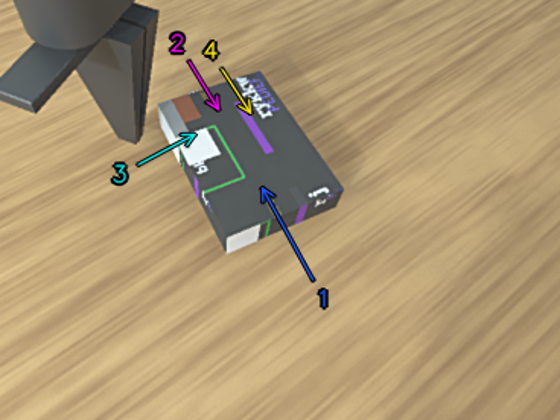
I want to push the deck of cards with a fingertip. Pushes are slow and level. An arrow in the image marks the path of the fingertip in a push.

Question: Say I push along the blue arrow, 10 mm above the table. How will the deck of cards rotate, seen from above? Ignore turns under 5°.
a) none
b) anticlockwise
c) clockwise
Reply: a
